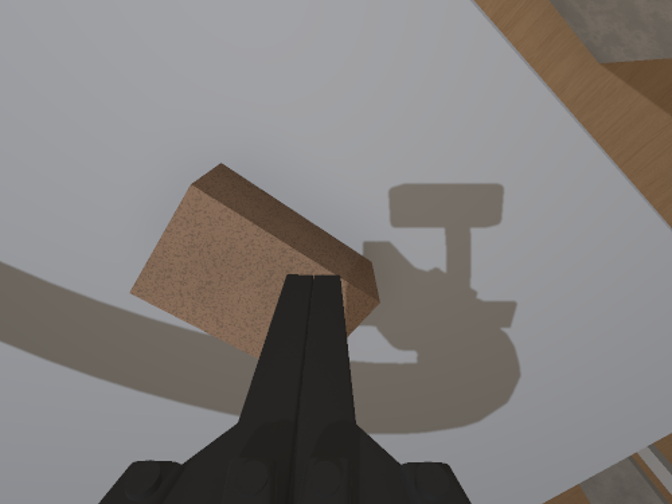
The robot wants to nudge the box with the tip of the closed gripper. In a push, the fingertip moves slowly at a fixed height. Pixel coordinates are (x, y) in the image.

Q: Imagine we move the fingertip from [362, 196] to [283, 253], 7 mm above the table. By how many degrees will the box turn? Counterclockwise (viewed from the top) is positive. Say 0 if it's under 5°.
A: 0
